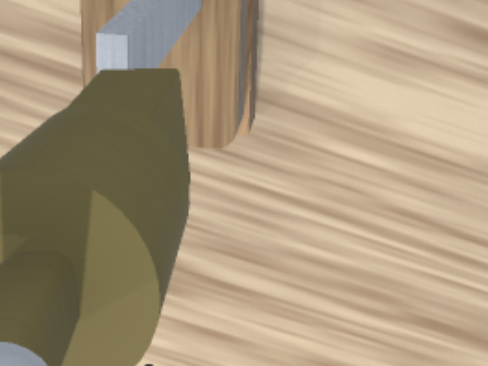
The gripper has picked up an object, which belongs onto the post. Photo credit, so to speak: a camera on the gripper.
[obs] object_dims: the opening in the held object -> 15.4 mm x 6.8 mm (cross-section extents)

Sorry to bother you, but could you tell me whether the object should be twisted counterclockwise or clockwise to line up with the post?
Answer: Clockwise

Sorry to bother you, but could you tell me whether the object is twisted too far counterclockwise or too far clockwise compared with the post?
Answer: Counterclockwise

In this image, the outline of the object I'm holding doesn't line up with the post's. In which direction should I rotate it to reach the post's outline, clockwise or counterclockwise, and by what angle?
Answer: Clockwise, 6°.

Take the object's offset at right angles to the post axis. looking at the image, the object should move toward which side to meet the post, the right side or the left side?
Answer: the left side

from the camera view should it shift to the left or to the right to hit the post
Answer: to the left

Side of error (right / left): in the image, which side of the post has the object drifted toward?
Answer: Right

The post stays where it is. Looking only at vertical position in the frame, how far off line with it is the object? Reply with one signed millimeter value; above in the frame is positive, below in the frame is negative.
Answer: -6.9 mm

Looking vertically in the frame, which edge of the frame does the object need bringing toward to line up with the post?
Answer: The top edge
